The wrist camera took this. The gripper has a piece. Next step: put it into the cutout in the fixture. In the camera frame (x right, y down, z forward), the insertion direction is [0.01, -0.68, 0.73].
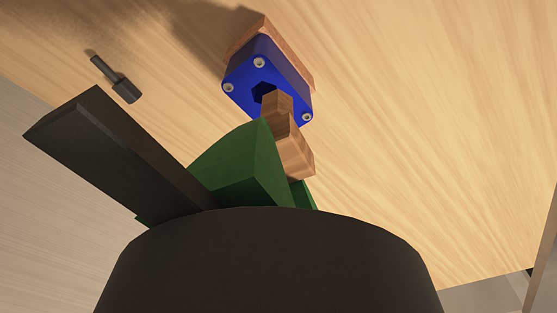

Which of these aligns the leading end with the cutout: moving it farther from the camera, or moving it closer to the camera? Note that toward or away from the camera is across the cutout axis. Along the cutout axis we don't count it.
farther
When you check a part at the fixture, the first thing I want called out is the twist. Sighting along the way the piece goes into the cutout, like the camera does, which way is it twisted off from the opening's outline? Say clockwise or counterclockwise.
clockwise
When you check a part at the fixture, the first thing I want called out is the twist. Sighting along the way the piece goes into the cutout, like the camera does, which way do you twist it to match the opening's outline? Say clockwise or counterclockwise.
counterclockwise
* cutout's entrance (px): (264, 93)
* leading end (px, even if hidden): (277, 103)
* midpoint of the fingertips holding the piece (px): (276, 145)
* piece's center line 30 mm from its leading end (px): (276, 137)
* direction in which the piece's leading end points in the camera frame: [0.01, -0.68, 0.73]
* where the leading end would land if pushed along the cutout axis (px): (278, 78)
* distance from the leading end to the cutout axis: 13.8 mm
